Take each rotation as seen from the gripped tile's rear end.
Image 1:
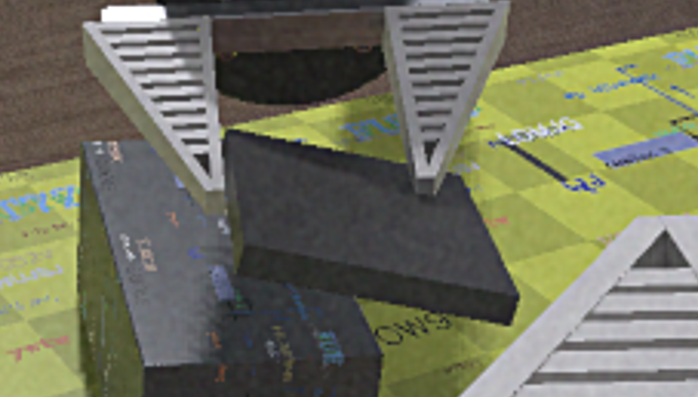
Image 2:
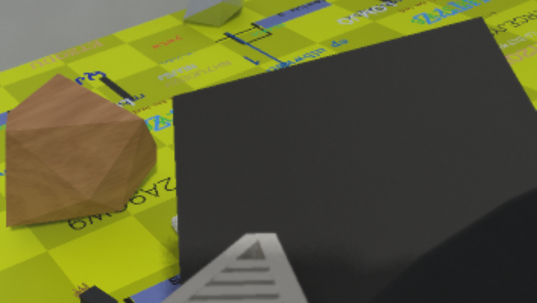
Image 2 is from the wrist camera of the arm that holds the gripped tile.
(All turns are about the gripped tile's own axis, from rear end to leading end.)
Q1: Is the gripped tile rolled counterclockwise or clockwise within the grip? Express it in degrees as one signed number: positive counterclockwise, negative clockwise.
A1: 15.6

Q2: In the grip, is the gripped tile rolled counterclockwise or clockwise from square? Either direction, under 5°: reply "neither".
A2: Counterclockwise

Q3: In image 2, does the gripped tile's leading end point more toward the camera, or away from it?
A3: Away
